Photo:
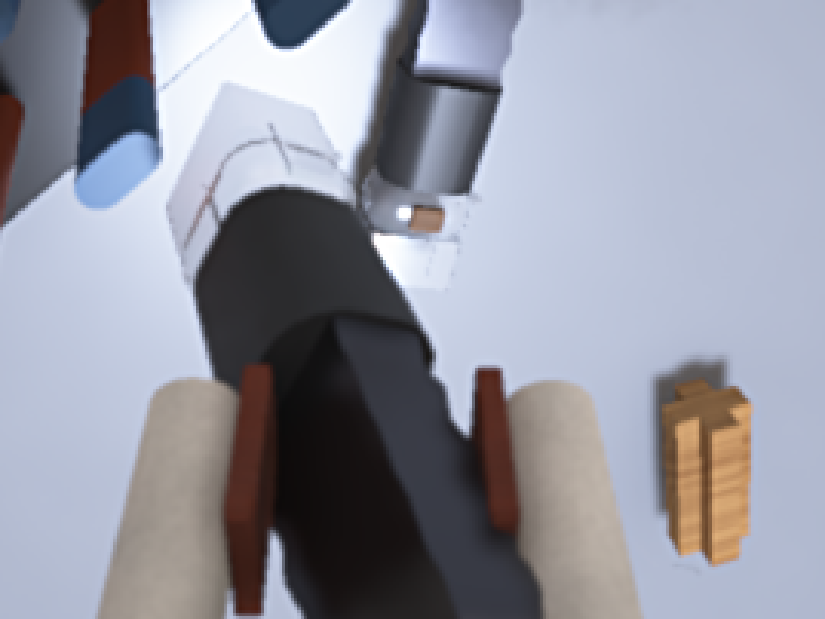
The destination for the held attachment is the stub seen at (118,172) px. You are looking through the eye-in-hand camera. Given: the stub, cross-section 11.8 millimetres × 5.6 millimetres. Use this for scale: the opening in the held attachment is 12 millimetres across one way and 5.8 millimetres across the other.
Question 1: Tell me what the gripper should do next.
Tilt the held attachment's back end 5 degrees left and 7 degrees closer to the camera, pivoting on its leading end. Roll it 25 degrees clockwise, as seen from its back end. Shift the held attachment 13.9 mm left and 1.0 mm farther from the camera. Then guide it straight on.
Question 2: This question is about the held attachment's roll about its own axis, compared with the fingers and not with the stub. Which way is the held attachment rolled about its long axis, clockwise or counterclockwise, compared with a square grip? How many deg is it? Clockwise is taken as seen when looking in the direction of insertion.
28 degrees clockwise
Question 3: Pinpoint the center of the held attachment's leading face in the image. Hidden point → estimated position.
(238,158)
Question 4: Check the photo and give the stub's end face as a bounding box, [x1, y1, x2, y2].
[73, 133, 162, 210]
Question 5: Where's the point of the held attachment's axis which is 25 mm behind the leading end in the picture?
(288,286)
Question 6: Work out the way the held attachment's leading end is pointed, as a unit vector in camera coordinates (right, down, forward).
[-0.31, -0.57, 0.76]
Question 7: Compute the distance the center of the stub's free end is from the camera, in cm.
12.7 cm
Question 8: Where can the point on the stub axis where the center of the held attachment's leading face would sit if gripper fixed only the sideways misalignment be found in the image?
(118,178)
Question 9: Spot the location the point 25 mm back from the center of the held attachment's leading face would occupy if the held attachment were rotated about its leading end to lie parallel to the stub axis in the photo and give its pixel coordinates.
(263,264)
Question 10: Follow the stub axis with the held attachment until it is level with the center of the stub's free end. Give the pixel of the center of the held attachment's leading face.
(237,153)
